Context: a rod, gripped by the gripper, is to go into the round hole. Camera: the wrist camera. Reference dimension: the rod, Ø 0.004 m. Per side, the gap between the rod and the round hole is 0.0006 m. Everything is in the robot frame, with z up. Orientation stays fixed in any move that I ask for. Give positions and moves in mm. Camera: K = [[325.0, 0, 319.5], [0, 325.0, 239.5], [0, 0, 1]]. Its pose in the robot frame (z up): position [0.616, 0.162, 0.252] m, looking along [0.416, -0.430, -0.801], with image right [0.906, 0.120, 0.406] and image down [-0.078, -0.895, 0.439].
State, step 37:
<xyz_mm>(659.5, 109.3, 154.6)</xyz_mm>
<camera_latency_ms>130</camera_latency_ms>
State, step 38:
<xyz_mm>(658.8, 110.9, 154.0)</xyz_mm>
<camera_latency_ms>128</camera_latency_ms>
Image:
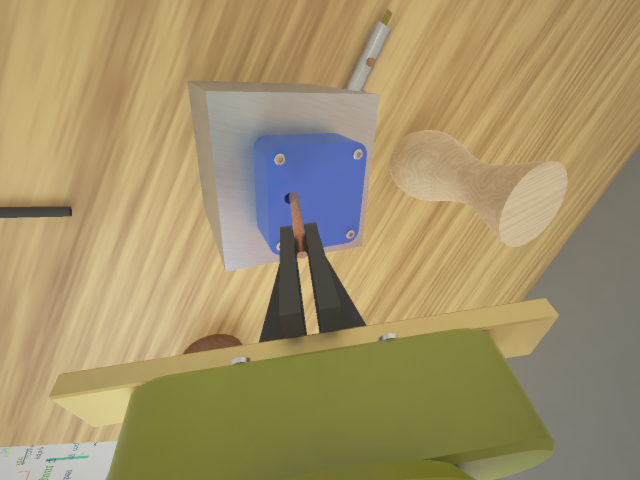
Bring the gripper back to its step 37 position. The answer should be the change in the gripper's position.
(0.7, -1.6, 0.6)
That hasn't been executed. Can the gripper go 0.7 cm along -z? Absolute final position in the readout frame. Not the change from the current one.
(658.8, 110.9, 147.0)
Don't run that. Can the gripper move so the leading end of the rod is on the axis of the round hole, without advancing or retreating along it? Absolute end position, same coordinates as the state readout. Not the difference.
(660.2, 106.7, 154.0)
